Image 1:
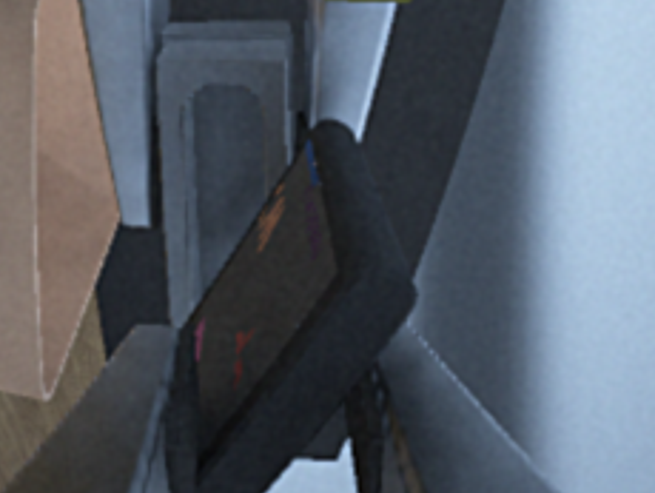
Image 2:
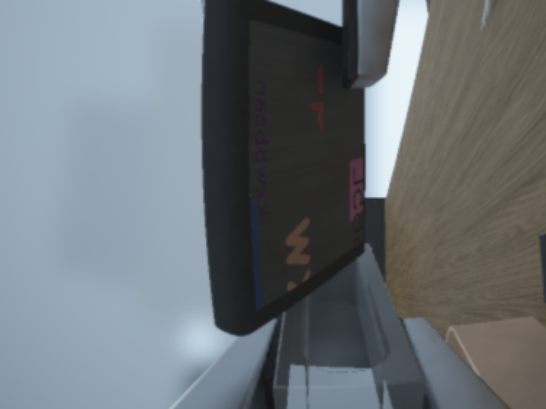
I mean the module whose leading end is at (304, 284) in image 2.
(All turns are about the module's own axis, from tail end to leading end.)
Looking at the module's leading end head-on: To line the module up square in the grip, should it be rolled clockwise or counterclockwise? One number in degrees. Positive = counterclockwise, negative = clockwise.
-31
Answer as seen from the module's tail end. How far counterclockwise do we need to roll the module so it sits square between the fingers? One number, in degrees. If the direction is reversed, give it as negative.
31
